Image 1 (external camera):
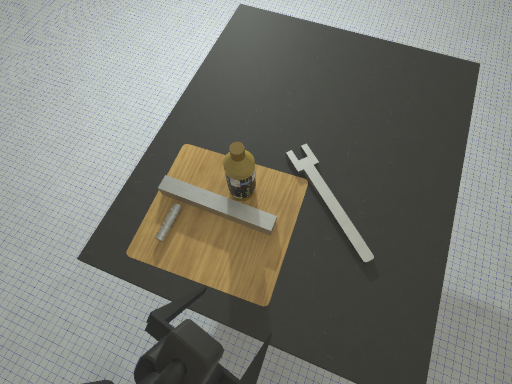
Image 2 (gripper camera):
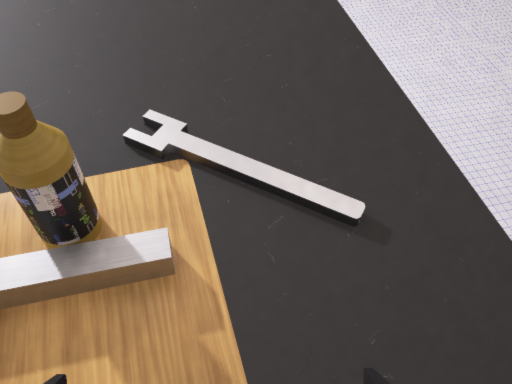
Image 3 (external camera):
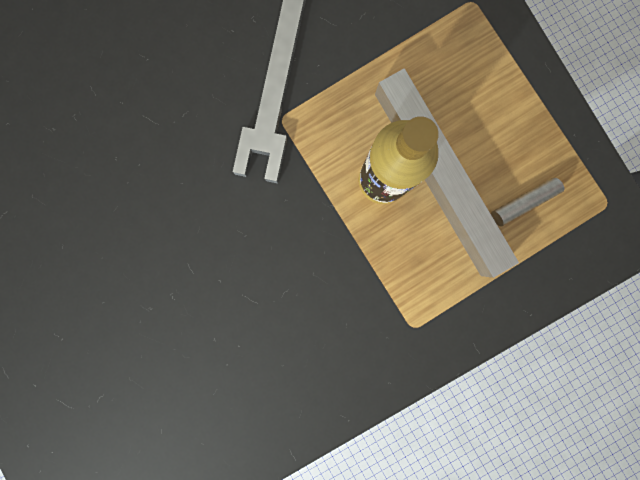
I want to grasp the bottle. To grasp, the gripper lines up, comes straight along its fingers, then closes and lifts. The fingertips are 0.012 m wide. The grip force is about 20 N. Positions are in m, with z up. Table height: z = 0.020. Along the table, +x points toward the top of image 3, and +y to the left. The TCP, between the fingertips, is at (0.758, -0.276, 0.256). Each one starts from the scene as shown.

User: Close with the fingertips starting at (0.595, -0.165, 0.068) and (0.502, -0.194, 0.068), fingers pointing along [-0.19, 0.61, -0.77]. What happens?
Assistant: The fingers miss it, and close on air.

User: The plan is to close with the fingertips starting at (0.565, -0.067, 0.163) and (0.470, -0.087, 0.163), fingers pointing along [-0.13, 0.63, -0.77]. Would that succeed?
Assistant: Yes
